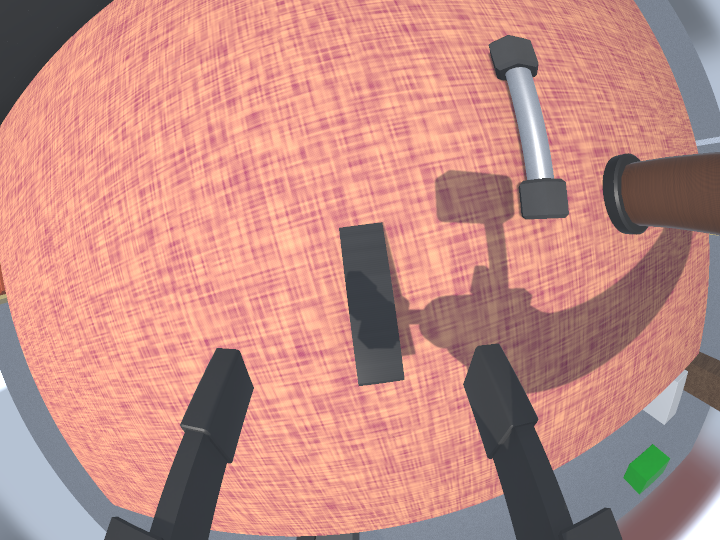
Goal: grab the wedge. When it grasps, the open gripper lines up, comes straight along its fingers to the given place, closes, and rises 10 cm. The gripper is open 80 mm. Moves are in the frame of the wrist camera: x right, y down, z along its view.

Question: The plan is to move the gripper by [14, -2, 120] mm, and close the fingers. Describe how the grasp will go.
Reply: It's held firmly, and lifts cleanly.

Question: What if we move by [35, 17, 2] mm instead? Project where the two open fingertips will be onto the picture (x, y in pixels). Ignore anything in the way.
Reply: [346, 414] and [537, 392]

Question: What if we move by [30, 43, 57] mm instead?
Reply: [341, 408] and [473, 398]
